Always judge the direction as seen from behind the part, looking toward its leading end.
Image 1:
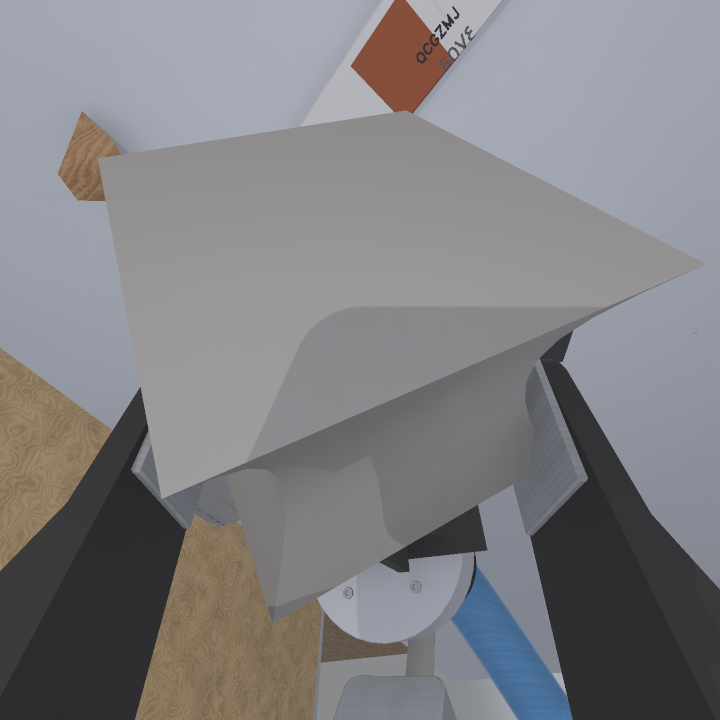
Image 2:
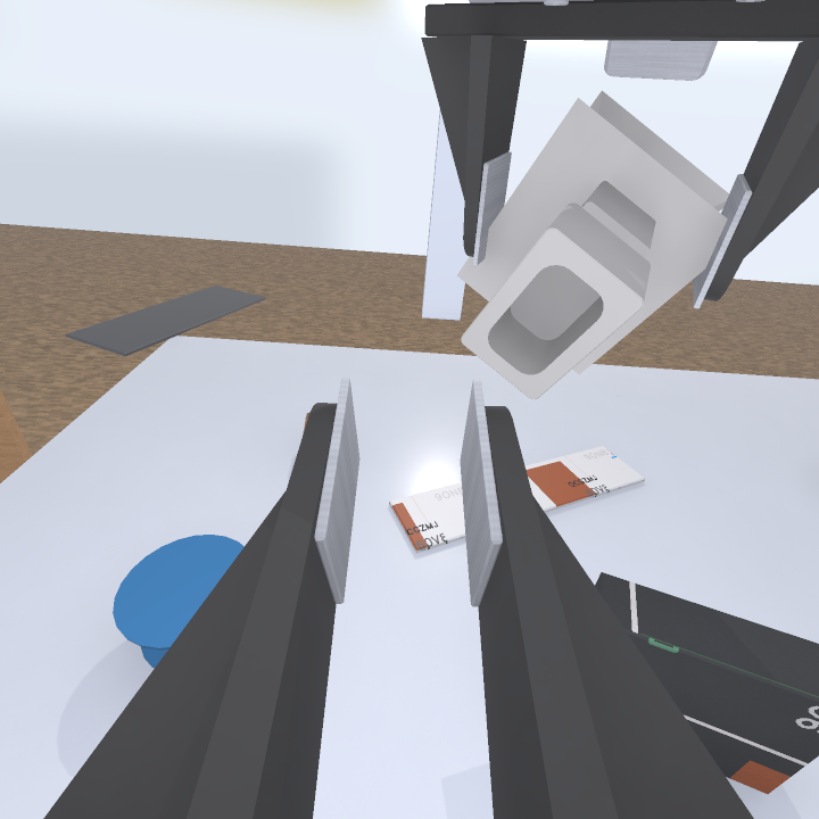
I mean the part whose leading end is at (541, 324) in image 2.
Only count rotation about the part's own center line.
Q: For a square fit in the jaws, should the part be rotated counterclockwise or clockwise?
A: Clockwise
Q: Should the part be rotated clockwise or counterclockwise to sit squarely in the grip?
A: Clockwise
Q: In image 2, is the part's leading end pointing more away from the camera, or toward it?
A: Toward
